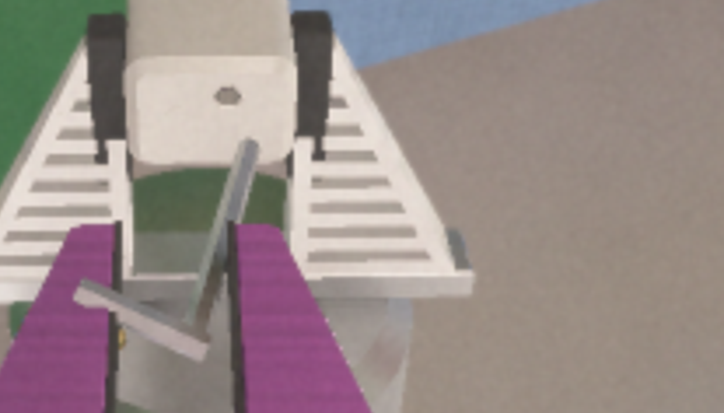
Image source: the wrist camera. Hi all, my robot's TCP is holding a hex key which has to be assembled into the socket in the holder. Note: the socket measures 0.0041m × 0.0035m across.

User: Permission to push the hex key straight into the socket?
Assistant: Not yet. Swing the hex key's rear end 11.5 deg right and 7.9 deg farther from the camera, pivoting on its tip. Twist it 22.0 deg counterclockwise, as seen from its rear end. Shift the hex key 2.7 mm left. Then push it straight in.
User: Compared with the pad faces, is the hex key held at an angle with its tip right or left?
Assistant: Right
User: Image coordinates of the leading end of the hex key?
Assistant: (249, 146)
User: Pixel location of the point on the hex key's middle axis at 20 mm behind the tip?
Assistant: (225, 231)
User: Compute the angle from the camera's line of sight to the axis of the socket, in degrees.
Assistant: 38.3
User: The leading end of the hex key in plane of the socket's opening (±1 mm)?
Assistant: No
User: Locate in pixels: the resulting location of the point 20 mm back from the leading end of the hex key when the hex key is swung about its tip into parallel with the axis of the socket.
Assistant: (257, 247)
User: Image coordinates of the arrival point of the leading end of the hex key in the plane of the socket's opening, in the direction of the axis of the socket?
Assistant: (246, 98)
